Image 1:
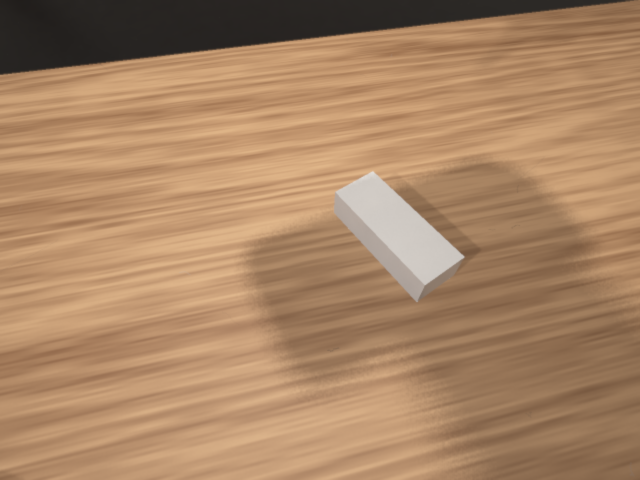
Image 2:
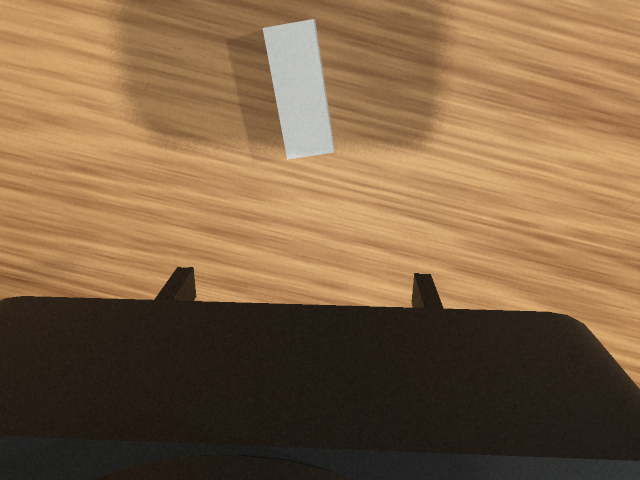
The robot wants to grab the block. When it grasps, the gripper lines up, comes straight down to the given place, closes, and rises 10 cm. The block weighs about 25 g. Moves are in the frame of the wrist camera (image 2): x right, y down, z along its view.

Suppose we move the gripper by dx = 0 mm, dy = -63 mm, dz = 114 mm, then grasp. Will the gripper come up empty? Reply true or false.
false
